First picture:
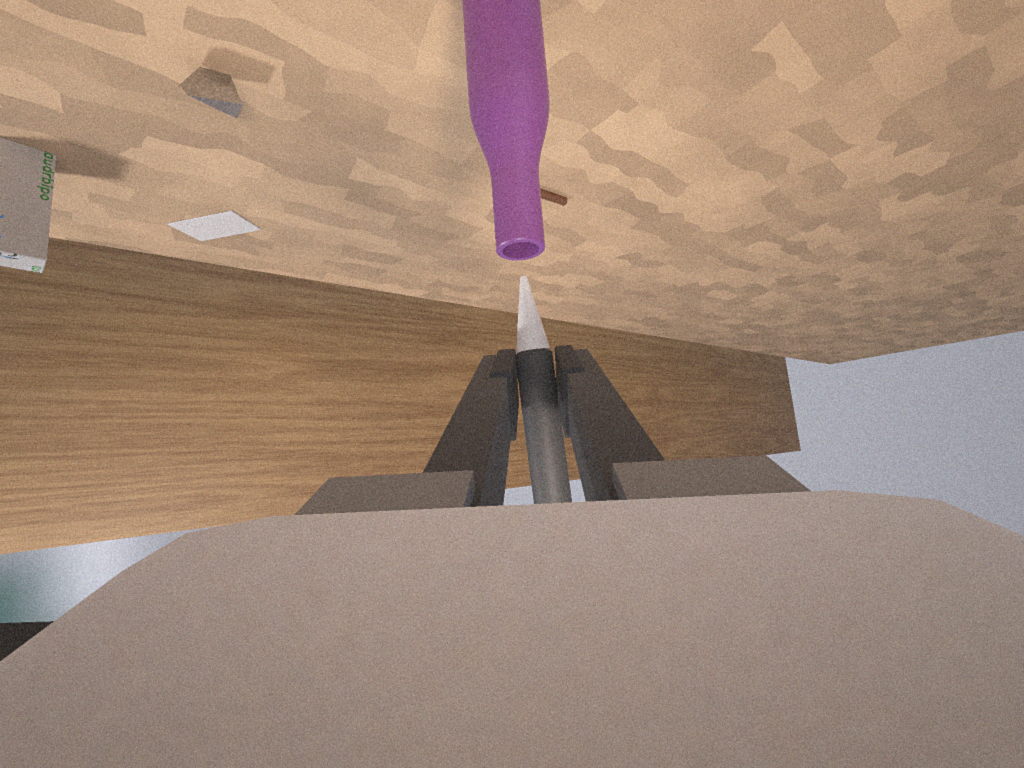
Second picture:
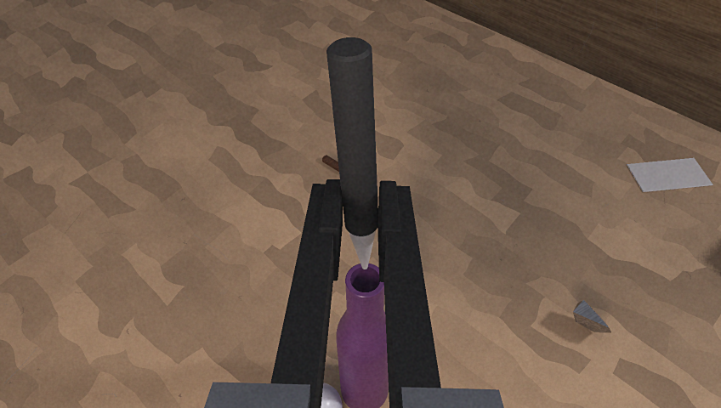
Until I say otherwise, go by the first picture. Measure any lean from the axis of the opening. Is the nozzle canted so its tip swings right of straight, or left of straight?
Left
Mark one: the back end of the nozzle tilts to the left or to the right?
right
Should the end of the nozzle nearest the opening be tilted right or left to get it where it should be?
right
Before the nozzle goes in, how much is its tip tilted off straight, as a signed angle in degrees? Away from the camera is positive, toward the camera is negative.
-6°
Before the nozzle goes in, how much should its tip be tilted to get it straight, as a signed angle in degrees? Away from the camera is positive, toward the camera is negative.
+6°
